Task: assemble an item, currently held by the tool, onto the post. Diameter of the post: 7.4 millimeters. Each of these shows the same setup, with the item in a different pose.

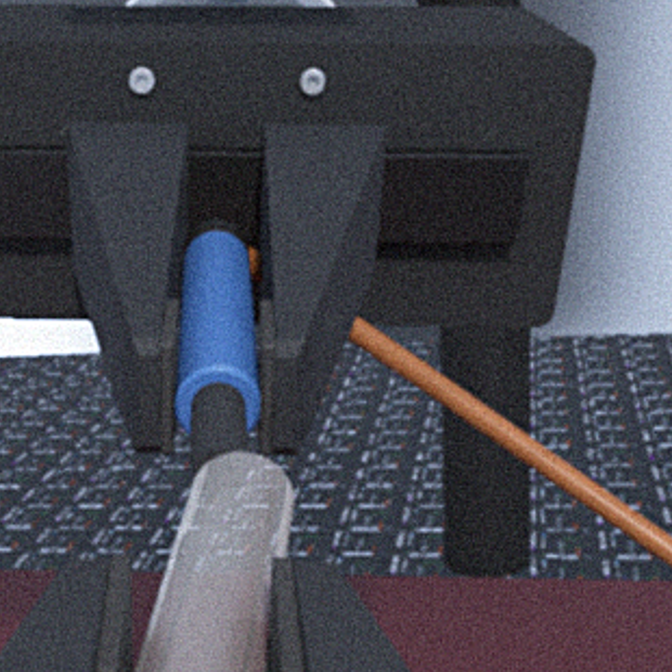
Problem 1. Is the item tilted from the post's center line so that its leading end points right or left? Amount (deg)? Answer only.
7° right
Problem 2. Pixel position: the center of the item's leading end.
(242, 497)
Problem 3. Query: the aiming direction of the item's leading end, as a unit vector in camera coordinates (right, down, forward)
[0.15, -0.51, 0.85]

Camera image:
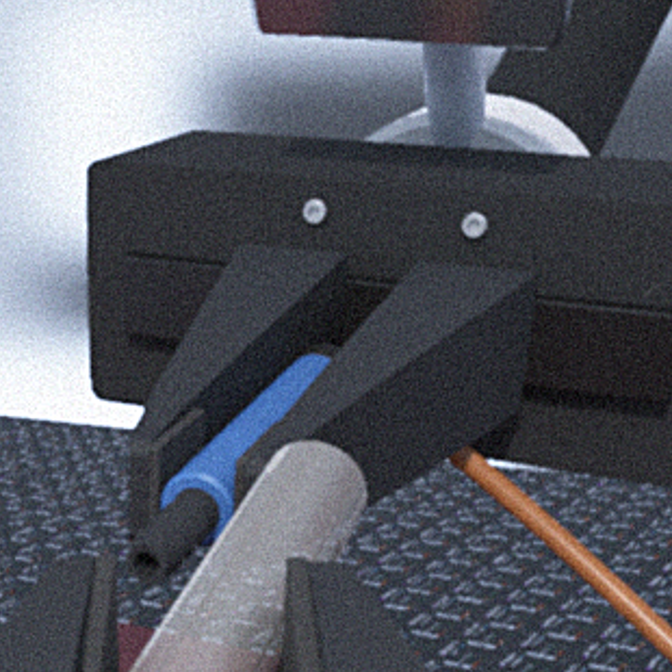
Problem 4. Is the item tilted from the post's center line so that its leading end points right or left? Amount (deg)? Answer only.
0°
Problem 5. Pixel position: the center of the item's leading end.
(316, 486)
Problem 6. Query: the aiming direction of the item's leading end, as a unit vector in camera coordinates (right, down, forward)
[0.37, -0.54, 0.76]

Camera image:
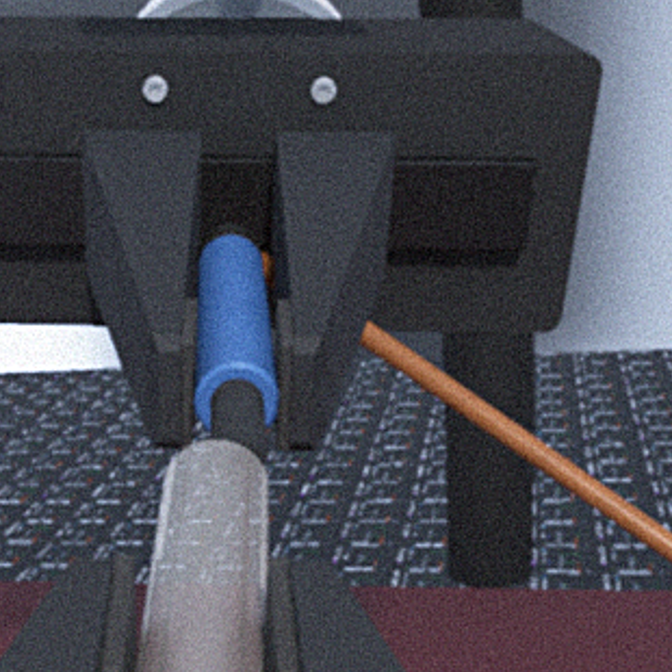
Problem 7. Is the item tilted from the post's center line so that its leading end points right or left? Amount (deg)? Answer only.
3° right
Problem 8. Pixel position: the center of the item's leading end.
(216, 484)
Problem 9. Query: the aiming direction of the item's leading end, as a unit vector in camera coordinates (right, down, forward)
[0.07, -0.55, 0.83]

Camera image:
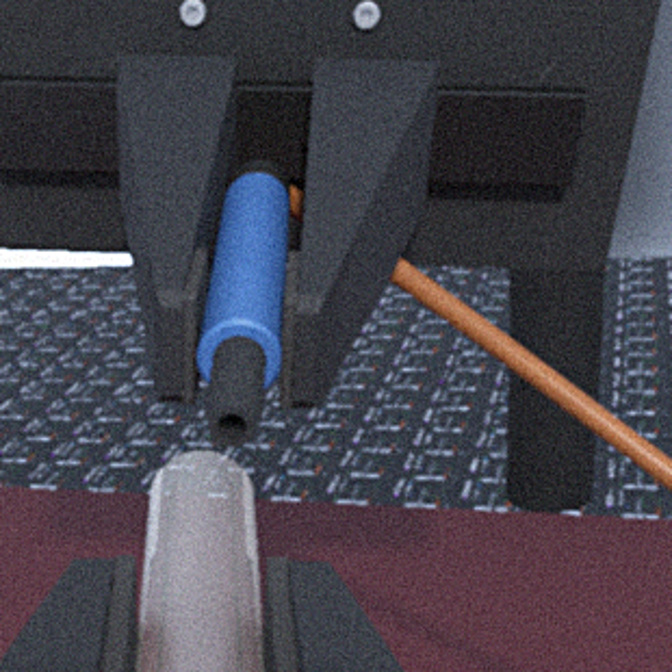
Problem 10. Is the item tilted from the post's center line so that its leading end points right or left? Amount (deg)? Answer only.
3° left
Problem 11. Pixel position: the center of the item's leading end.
(202, 496)
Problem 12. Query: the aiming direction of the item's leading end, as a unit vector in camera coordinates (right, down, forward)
[0.02, -0.51, 0.86]

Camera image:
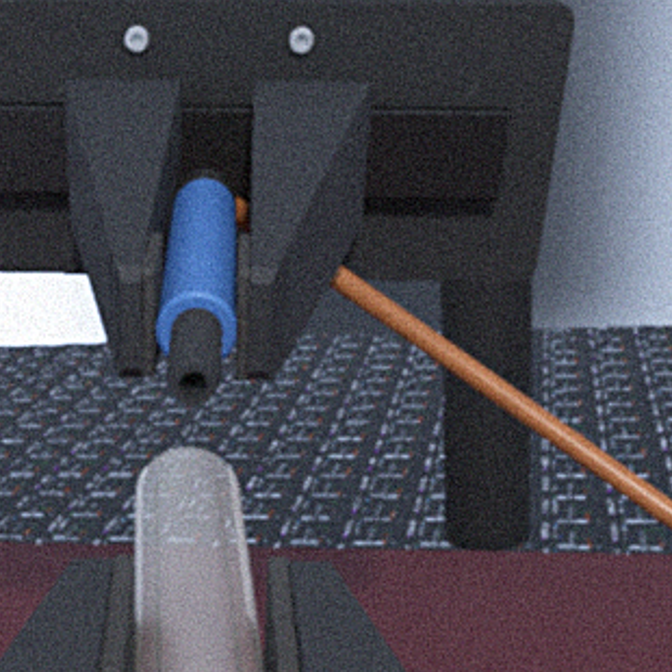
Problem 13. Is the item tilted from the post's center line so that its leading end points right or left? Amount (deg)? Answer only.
3° left
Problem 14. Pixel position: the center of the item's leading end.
(187, 493)
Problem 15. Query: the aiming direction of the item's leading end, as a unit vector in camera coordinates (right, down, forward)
[-0.02, -0.52, 0.85]
